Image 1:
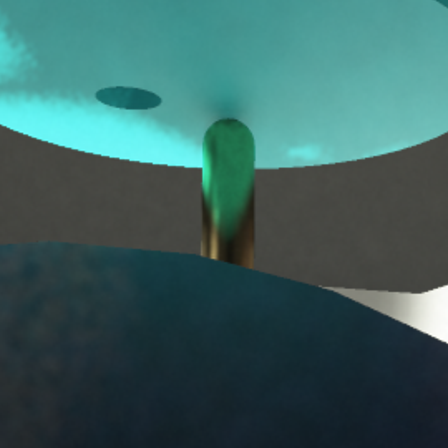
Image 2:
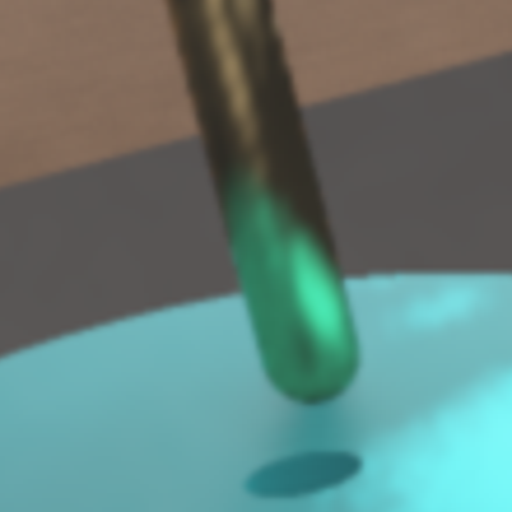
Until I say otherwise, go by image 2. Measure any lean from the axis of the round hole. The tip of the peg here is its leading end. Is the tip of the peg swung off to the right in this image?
Yes.
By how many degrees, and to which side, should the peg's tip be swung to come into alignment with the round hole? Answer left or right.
3 degrees, left
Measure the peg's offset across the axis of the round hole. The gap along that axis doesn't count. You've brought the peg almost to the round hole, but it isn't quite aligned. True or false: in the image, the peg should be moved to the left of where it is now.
True
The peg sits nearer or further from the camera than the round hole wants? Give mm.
Further, 17.1 mm.
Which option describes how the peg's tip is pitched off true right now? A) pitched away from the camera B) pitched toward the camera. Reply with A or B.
A
